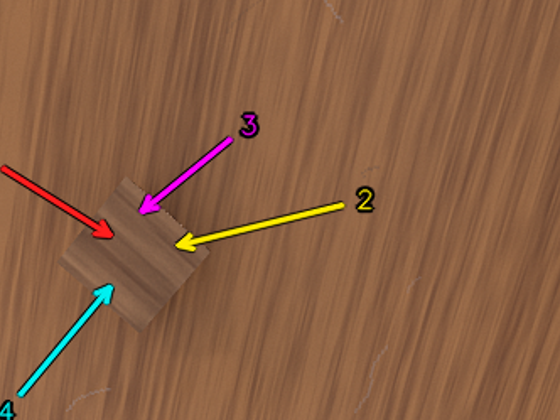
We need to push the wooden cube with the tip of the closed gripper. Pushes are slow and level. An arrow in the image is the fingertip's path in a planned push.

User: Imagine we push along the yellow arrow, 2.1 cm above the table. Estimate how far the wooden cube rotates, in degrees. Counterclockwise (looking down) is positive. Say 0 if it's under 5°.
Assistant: -12
